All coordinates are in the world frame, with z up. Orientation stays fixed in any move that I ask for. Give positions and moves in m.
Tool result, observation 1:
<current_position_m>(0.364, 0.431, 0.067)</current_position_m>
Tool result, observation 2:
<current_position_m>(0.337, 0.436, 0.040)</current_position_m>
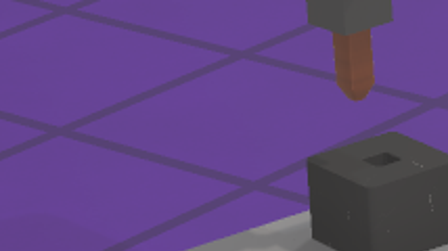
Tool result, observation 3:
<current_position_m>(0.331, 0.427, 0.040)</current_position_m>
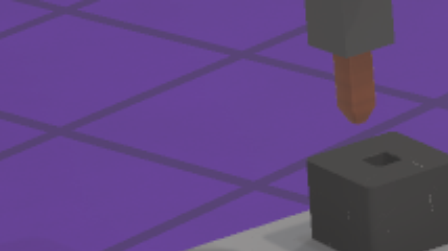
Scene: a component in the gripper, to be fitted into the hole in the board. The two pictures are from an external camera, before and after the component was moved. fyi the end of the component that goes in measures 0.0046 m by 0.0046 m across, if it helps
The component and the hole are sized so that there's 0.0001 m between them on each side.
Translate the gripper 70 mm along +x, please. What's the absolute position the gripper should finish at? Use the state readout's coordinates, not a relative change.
(0.401, 0.427, 0.040)
